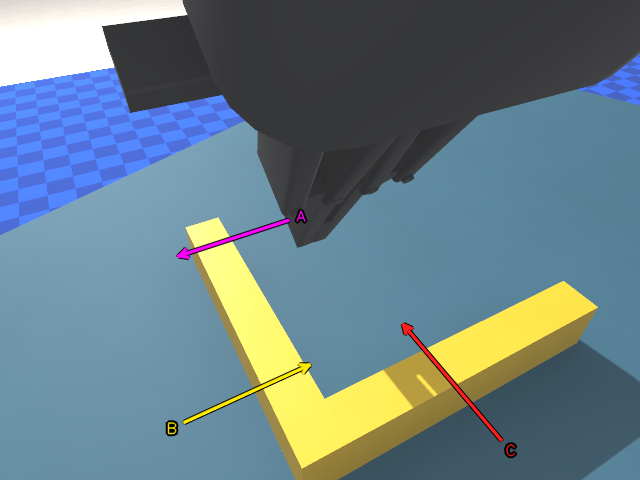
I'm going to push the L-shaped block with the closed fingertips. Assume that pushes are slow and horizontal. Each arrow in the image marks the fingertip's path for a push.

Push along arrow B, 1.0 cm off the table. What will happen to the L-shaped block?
It slides along with almost no turn.

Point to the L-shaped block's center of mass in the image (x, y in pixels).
(349, 346)
